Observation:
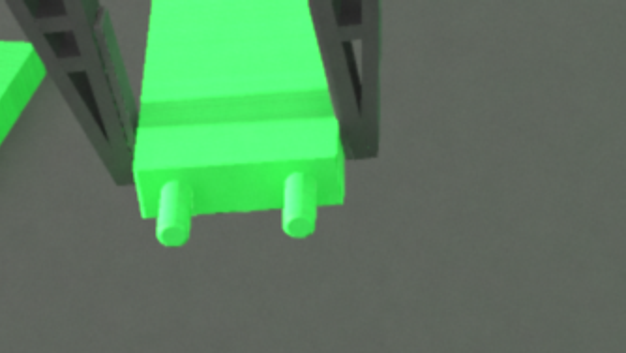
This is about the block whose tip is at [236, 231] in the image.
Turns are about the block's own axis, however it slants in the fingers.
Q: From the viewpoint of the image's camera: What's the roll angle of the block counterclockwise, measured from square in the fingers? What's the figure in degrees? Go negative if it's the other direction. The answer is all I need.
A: -5.1
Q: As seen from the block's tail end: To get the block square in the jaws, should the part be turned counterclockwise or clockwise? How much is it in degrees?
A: 5.1° clockwise
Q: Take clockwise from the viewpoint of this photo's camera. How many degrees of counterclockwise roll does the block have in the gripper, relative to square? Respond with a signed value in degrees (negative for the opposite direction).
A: -5.1
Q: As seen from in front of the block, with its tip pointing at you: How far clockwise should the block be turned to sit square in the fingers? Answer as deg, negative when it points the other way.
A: -5.1
